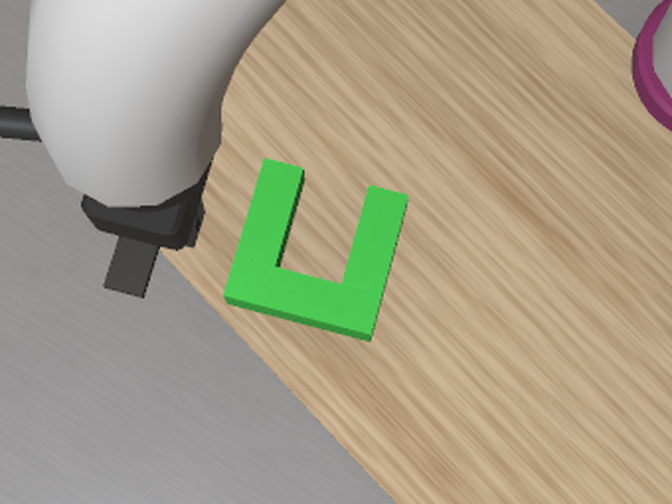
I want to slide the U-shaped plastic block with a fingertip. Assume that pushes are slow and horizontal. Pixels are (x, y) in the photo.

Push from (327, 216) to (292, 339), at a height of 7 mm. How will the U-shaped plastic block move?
It slides along with almost no turn.
